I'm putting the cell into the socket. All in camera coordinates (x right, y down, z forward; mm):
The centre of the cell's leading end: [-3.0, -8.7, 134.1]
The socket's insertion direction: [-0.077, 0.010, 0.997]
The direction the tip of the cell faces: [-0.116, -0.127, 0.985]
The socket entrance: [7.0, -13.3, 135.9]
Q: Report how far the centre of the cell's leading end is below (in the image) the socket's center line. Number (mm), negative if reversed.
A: 4.6

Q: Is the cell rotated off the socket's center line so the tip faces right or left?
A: left

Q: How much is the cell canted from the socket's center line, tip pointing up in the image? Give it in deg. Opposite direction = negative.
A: 8

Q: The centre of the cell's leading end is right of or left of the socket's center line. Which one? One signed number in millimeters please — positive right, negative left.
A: -10.1
